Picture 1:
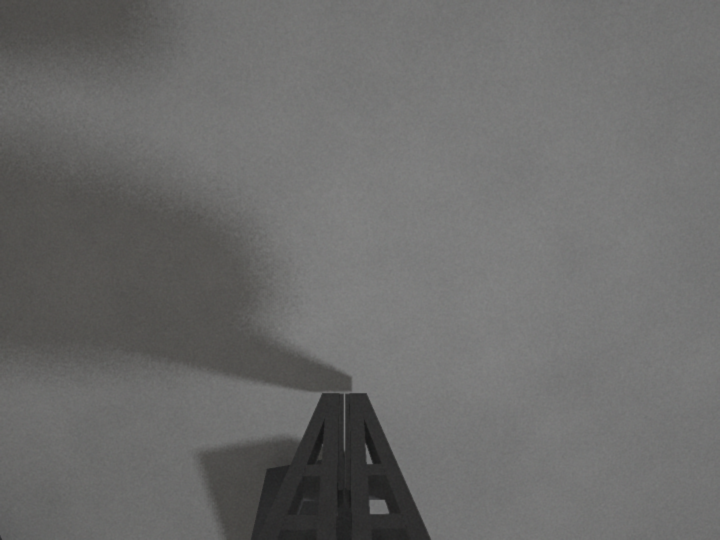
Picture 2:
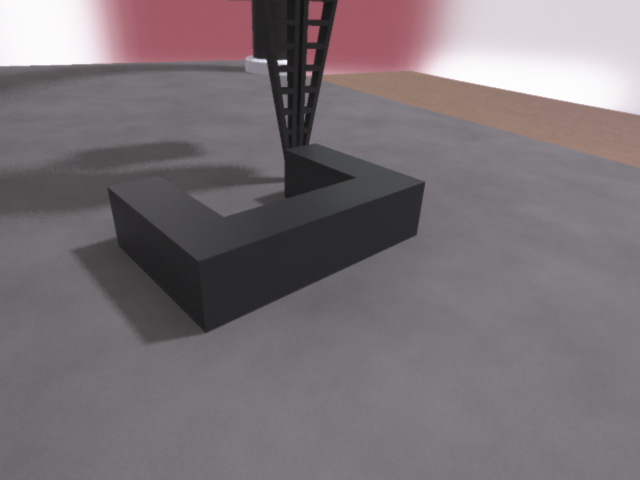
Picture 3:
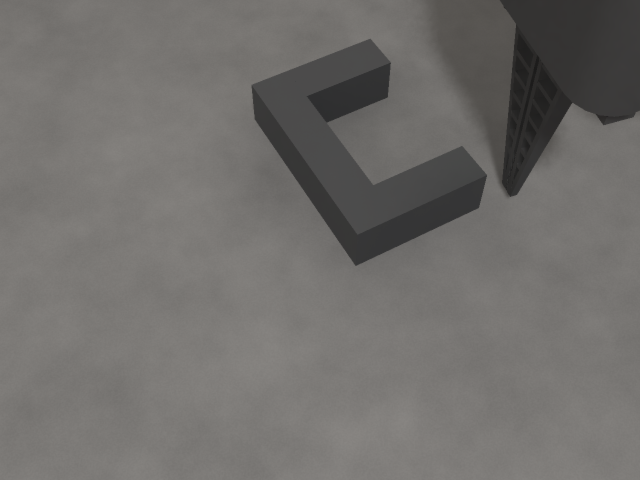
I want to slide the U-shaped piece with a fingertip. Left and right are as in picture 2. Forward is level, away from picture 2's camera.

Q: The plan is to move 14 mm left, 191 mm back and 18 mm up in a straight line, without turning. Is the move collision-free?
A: No
